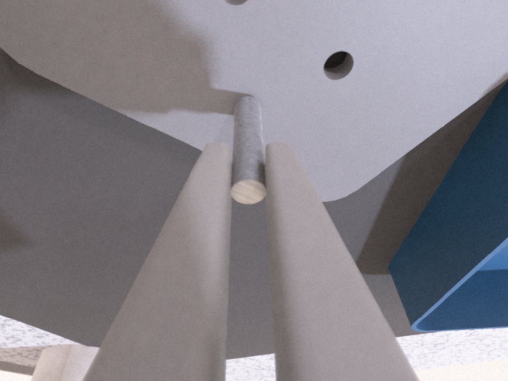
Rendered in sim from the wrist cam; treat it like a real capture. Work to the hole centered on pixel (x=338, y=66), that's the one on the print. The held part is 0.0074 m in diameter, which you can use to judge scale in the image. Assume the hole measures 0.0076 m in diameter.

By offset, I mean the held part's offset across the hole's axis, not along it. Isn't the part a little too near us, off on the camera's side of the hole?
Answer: No
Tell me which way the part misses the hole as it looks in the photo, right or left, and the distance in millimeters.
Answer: Left, 25.9 millimeters
